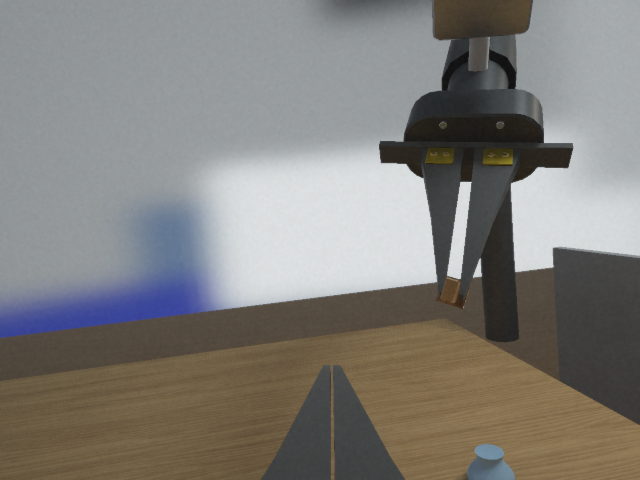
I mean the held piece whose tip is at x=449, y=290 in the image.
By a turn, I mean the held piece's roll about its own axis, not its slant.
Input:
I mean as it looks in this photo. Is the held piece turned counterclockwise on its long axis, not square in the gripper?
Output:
no

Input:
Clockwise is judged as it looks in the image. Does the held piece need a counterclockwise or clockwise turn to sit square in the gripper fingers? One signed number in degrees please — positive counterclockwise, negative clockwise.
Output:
11

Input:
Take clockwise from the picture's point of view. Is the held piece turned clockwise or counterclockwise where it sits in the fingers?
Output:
clockwise

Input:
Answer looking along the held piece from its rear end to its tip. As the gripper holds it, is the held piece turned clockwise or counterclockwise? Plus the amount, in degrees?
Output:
counterclockwise, 11°
